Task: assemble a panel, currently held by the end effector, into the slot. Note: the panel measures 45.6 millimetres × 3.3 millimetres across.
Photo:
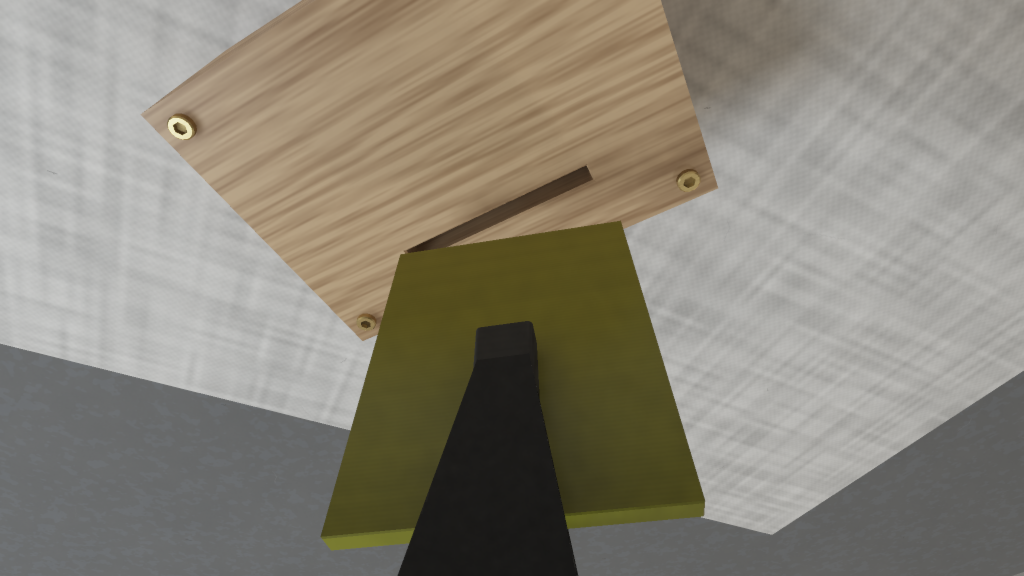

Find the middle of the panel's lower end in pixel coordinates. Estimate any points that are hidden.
[509, 243]
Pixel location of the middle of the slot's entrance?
[495, 217]
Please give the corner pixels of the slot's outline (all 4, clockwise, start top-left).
[405, 251], [586, 166], [593, 180], [414, 262]
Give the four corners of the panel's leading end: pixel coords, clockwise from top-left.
[400, 253], [620, 220], [621, 233], [405, 266]
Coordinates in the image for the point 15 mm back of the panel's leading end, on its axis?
[509, 289]
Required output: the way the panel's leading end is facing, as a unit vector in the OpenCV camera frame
[0.00, -0.62, 0.78]
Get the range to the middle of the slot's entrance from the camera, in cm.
12.4 cm
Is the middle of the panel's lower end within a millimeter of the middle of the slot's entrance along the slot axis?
No
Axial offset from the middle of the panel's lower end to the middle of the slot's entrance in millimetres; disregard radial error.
13.4 mm
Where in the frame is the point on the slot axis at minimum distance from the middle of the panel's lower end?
[496, 251]
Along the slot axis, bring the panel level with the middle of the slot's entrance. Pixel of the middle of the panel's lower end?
[507, 210]
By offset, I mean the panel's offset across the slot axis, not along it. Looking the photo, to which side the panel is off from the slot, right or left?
Right
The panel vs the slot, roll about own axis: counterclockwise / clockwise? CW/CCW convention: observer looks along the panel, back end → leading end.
Clockwise
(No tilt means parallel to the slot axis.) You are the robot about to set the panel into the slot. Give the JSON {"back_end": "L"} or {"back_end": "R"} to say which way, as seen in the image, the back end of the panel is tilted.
{"back_end": "L"}
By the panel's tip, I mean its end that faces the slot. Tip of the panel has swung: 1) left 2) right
2
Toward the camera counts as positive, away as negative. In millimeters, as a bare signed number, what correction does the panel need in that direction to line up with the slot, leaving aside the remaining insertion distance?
-1.7
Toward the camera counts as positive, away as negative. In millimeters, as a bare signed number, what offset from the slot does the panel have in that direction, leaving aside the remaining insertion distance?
1.7
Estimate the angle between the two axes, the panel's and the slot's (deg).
2.0
